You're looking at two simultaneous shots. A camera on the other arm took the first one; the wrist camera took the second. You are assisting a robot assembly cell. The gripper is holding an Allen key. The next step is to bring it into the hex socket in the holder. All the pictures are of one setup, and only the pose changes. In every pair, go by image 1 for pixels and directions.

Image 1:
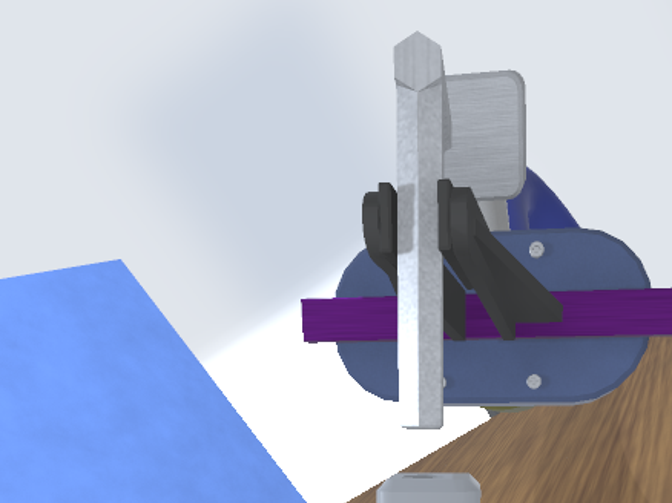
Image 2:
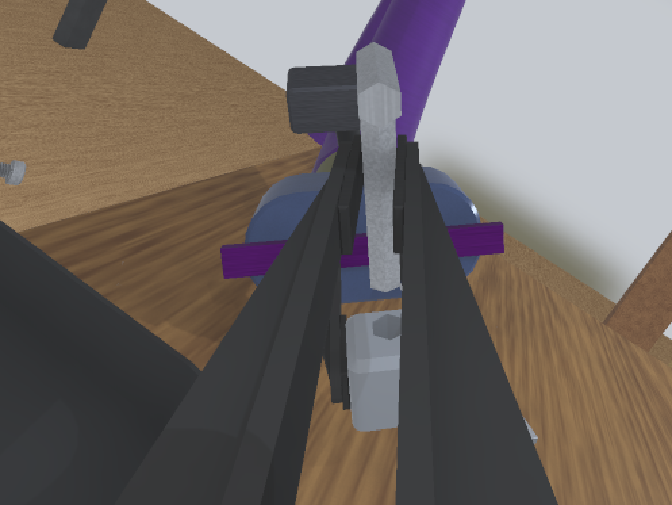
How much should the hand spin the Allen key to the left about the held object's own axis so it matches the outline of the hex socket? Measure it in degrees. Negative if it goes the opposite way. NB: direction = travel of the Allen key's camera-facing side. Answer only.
-2

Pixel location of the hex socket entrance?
(424, 476)

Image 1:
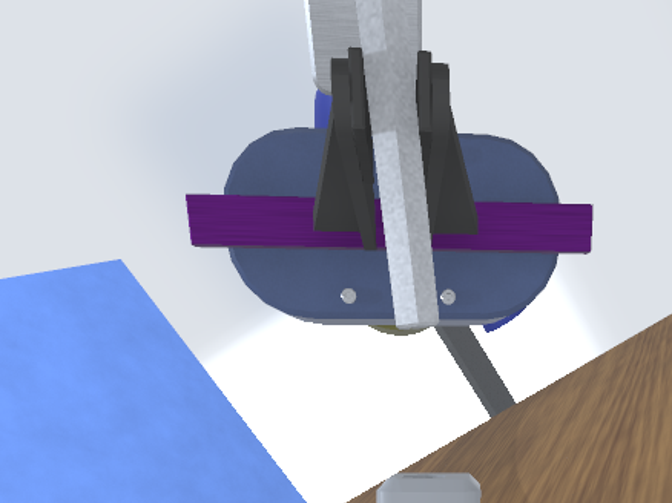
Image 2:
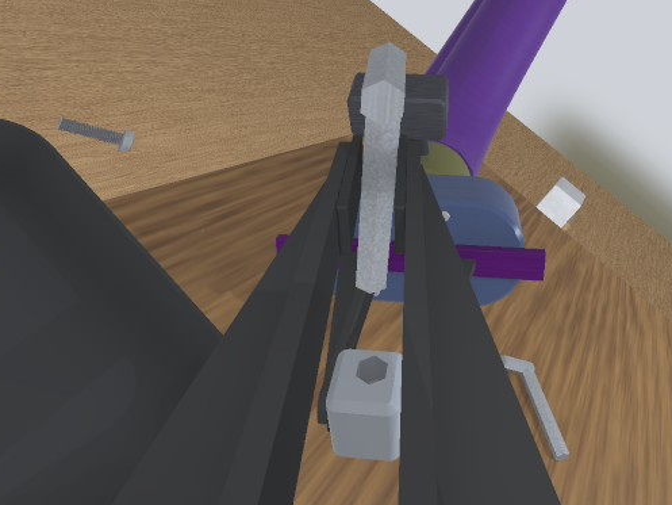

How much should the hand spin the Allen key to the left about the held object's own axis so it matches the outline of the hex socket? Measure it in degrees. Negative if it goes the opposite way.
6

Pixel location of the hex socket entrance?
(424, 476)

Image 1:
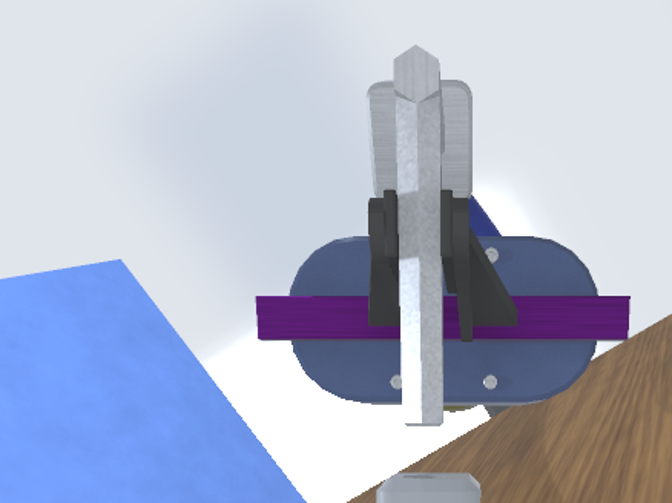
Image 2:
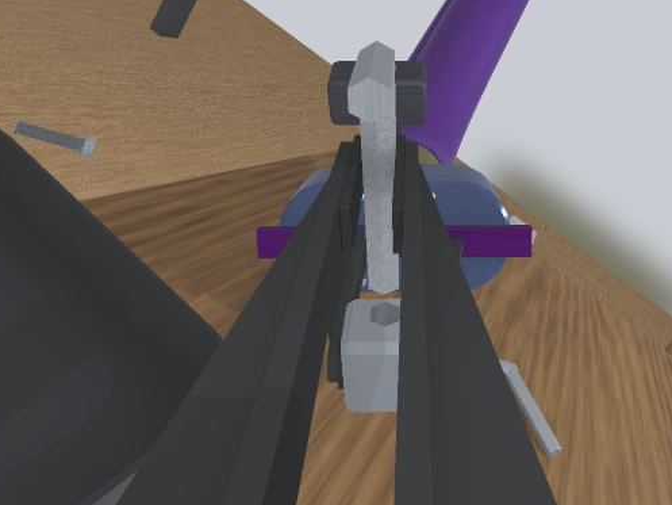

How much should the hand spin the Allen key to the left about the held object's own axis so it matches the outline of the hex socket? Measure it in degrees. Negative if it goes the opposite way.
0

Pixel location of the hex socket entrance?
(424, 476)

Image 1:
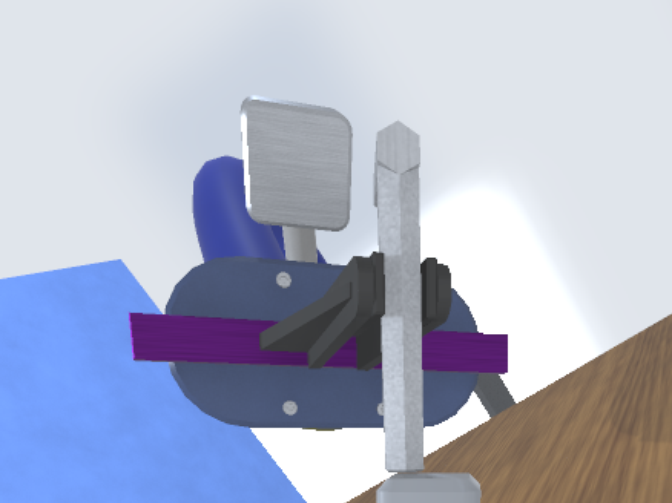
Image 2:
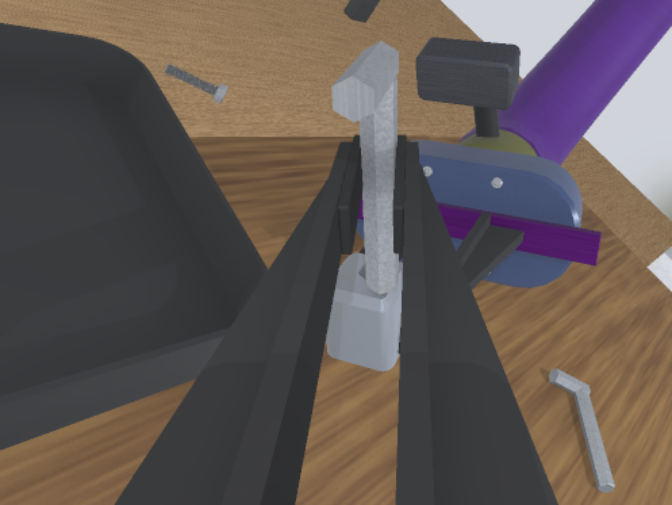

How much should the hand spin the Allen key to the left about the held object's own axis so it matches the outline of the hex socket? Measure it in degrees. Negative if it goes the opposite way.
10

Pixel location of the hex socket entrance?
(424, 476)

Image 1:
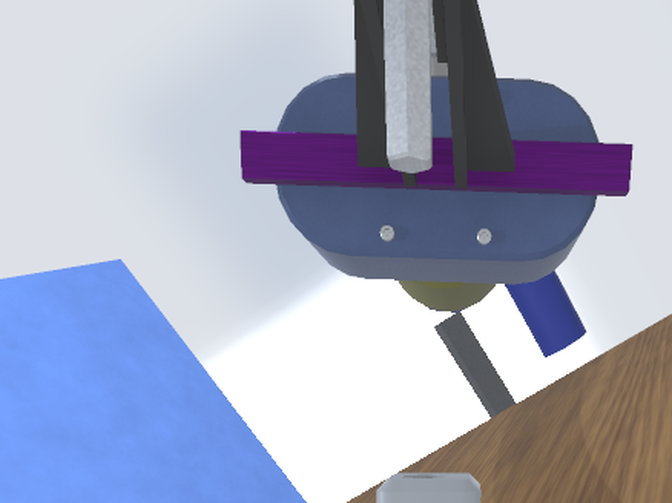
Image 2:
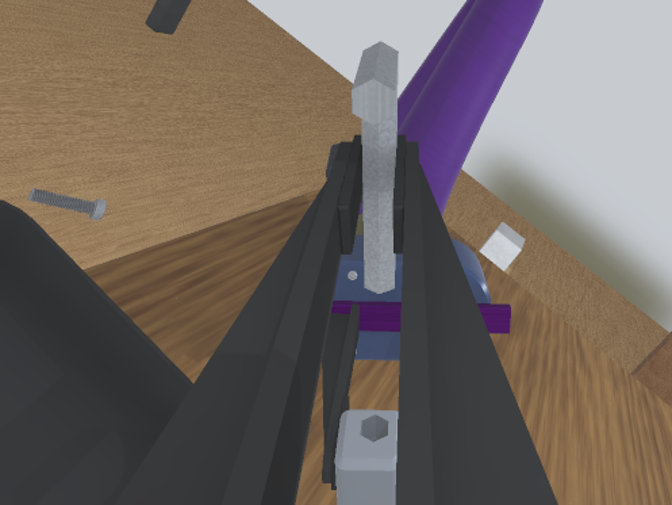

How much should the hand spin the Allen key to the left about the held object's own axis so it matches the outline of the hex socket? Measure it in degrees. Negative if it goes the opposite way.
0

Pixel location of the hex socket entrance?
(424, 476)
